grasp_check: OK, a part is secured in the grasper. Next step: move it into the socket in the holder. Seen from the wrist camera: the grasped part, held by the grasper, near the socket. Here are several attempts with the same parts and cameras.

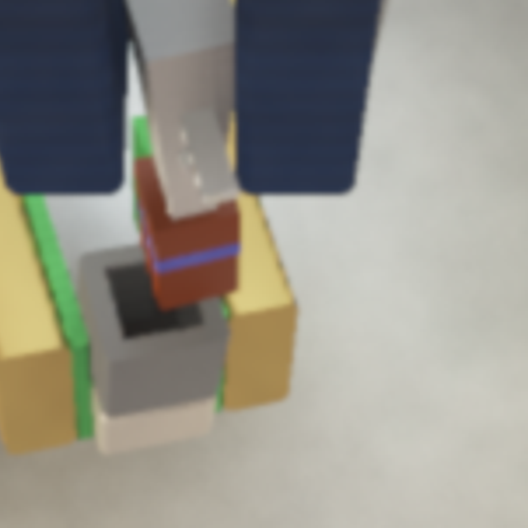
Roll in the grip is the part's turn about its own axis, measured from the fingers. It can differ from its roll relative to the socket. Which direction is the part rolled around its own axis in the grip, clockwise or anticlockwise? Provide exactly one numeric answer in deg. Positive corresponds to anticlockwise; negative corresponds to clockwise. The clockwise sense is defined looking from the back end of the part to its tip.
15.3
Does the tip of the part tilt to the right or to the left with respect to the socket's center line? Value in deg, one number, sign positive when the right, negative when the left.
5.8
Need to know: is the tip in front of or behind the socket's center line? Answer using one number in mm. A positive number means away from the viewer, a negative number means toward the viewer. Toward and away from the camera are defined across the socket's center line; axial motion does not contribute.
1
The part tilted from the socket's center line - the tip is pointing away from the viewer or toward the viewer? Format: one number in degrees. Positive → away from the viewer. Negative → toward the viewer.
2.5
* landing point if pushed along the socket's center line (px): (186, 289)
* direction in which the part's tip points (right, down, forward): [0.00, 0.39, 0.92]

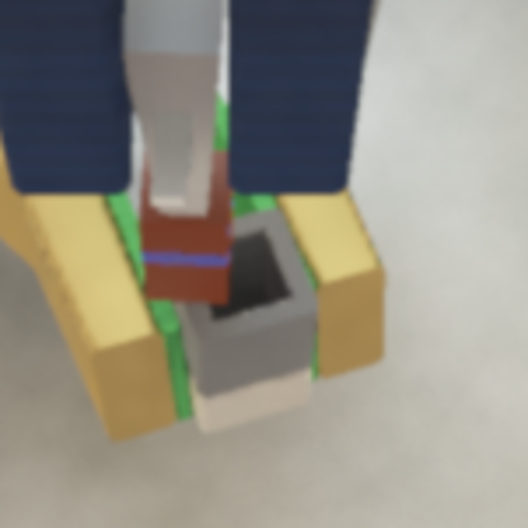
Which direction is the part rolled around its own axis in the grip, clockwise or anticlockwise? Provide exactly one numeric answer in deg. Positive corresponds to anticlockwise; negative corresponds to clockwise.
-3.2
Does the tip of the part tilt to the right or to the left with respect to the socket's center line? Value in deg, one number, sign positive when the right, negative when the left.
0.0
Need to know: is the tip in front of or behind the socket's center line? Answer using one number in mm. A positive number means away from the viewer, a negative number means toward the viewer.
-1
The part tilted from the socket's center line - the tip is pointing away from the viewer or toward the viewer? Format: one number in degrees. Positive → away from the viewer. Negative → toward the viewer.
0.0
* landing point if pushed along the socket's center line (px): (190, 284)
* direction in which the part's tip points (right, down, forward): [0.00, 0.39, 0.92]

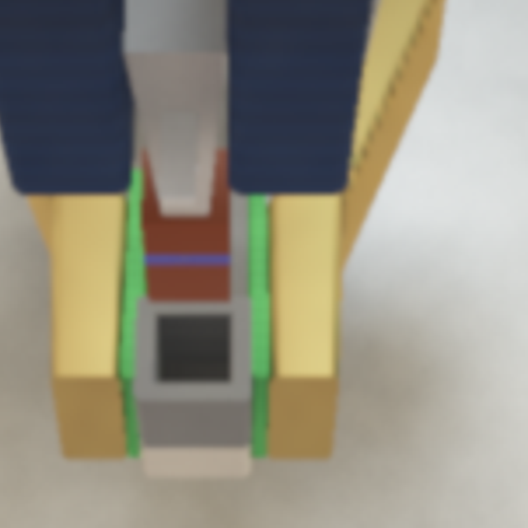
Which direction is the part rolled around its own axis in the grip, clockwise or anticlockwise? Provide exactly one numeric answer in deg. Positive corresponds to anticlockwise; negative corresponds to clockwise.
0.0
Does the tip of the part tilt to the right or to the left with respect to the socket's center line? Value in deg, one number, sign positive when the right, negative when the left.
0.0
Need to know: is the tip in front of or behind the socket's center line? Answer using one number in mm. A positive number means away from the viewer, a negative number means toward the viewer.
0
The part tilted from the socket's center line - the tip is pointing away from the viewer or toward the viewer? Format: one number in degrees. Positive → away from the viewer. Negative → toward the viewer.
0.0
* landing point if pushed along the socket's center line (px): (193, 347)
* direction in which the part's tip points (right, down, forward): [0.00, 0.39, 0.92]

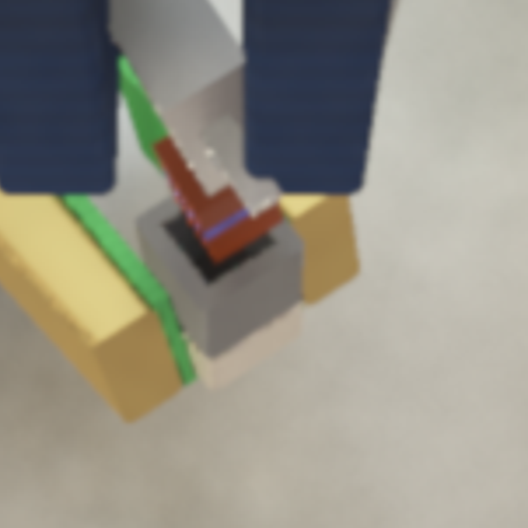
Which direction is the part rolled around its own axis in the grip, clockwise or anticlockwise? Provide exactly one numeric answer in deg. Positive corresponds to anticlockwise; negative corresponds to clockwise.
31.0
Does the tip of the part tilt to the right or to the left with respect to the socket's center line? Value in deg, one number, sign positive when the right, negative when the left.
5.2
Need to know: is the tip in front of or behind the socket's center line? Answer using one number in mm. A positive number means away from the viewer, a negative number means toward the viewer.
1
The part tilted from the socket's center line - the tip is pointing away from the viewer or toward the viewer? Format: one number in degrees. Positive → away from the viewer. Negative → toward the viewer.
8.5
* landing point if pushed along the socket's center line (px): (230, 223)
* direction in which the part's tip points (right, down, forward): [0.12, 0.17, 0.98]

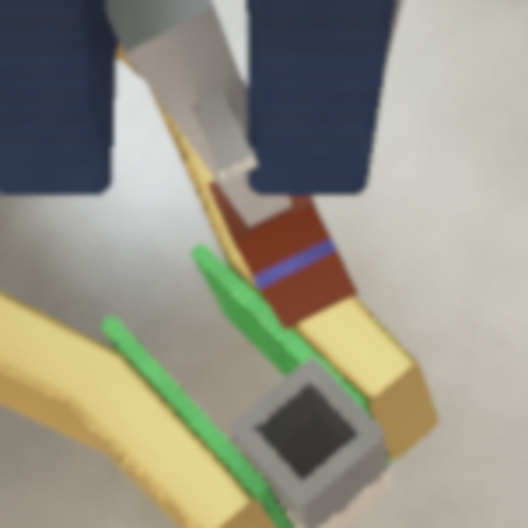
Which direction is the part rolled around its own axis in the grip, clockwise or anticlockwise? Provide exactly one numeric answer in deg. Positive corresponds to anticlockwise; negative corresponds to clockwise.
18.8
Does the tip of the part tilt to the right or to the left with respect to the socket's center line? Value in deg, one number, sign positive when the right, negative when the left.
8.8
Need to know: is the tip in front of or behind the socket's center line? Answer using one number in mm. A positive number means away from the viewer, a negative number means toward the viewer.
6
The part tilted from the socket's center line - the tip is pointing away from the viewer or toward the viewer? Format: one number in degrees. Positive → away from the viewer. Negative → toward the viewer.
-14.7
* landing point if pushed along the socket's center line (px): (329, 374)
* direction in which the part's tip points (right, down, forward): [0.34, 0.46, 0.82]

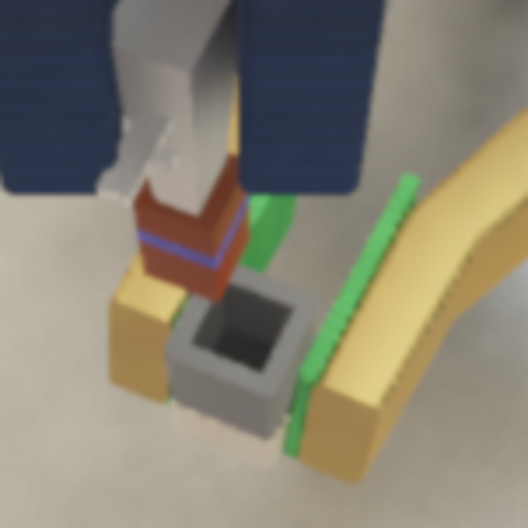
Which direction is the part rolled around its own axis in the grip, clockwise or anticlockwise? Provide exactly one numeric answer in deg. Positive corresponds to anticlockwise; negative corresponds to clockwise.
-24.0
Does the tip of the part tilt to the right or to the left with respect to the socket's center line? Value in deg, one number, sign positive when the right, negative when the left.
0.0
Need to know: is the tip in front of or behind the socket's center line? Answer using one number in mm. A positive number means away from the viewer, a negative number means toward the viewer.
2
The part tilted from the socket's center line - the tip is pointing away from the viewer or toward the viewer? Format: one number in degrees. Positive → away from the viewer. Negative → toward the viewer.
0.0
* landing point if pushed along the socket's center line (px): (201, 307)
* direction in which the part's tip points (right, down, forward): [0.02, 0.35, 0.94]

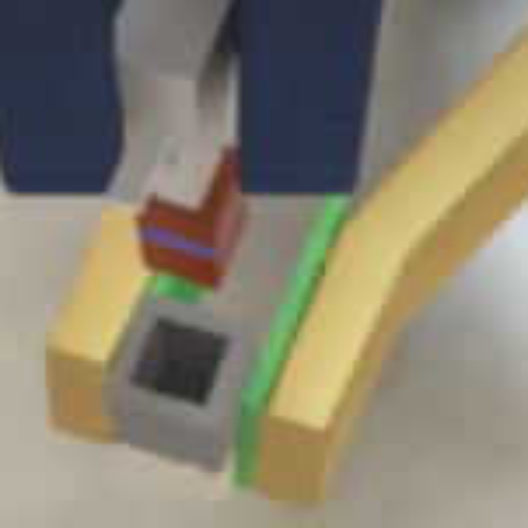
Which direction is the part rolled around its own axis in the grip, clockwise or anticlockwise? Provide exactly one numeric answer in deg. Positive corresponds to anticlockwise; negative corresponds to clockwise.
-20.0
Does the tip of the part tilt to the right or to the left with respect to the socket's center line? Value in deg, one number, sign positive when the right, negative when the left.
-0.5
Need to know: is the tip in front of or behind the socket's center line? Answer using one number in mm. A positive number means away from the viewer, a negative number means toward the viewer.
8
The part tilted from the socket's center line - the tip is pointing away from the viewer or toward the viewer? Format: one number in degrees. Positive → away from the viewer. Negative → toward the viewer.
3.5
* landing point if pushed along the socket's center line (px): (199, 293)
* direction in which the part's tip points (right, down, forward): [0.01, 0.31, 0.95]
